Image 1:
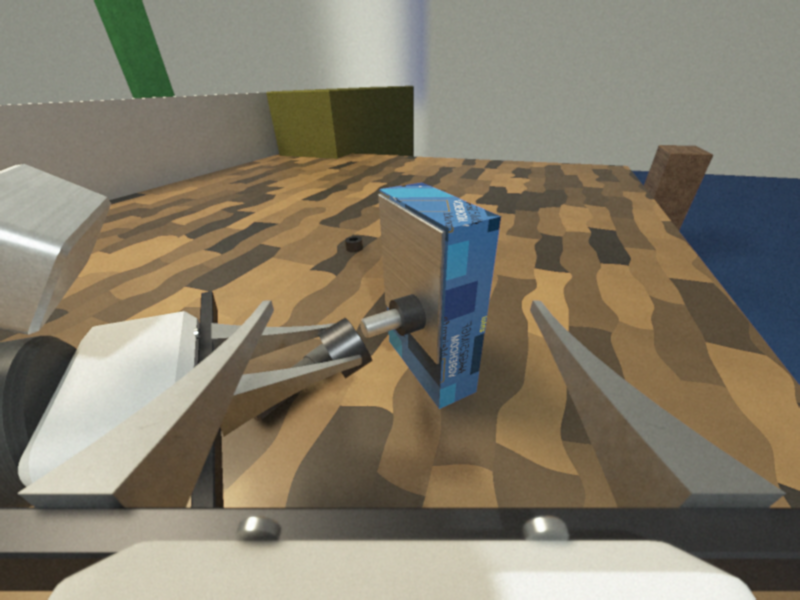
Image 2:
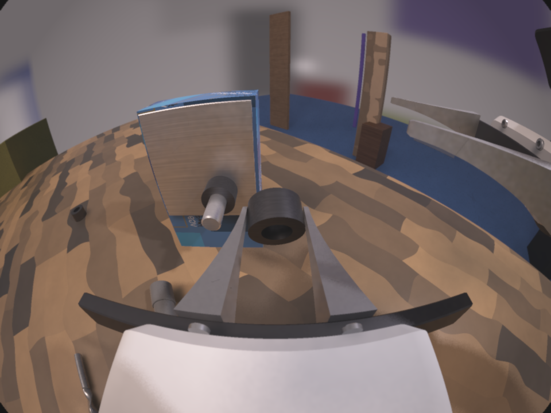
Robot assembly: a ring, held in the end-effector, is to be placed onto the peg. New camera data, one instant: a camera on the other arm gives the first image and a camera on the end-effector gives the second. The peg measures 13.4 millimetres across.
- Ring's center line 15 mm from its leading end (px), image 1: [333, 355]
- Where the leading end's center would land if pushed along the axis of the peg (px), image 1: [387, 329]
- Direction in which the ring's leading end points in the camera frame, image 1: [0.82, -0.51, 0.24]

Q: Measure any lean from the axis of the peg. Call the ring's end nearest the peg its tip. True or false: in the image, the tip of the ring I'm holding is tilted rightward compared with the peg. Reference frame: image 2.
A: False
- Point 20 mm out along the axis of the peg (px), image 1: [334, 338]
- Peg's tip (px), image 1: [363, 328]
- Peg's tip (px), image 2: [210, 224]

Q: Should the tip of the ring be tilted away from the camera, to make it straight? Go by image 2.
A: Yes

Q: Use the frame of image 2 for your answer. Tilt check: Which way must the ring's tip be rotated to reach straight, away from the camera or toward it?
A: The tip must be rotated 14.7° away from the camera.
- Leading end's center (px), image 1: [358, 339]
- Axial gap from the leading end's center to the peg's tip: 16.1 mm

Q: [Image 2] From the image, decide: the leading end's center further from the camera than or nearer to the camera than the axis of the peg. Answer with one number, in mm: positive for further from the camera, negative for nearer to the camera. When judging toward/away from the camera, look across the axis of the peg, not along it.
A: -38.0

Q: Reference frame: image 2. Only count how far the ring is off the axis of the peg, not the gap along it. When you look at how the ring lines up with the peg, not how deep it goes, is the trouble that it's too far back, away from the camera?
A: No
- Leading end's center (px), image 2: [274, 204]
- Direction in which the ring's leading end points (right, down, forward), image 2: [-0.07, -0.81, 0.58]
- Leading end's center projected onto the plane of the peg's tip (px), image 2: [274, 186]
